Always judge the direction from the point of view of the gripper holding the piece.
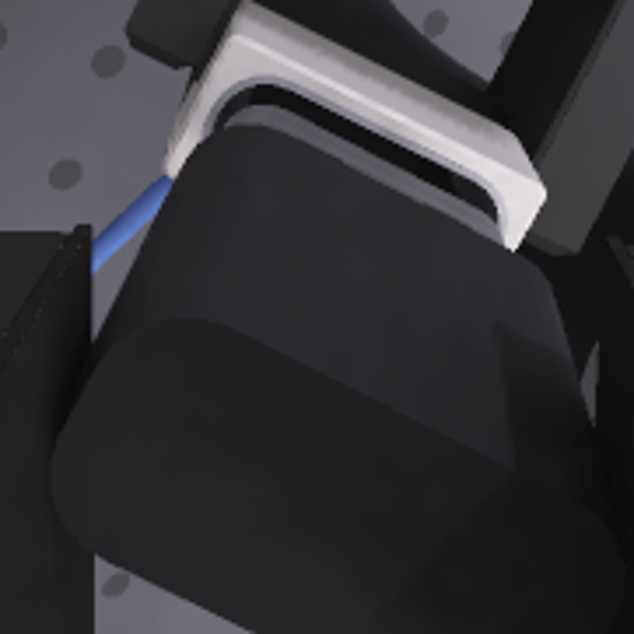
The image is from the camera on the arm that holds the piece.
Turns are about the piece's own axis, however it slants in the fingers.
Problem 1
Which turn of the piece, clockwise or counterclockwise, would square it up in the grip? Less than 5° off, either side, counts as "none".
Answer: Counterclockwise
